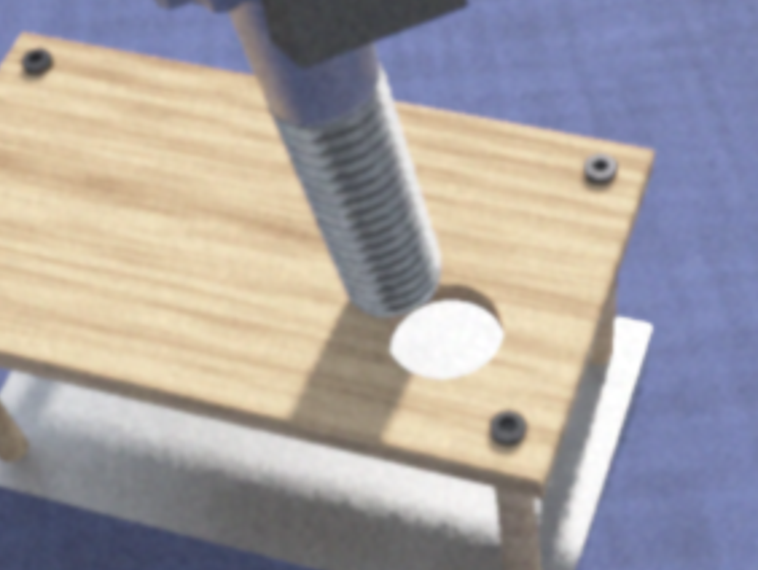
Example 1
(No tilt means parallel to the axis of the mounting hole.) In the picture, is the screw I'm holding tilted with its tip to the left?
No
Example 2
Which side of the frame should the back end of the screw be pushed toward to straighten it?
Right
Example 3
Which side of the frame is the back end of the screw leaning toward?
Left
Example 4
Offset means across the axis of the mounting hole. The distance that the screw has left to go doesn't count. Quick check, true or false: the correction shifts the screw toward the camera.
True
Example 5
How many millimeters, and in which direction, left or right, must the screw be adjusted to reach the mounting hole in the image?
5 mm, right
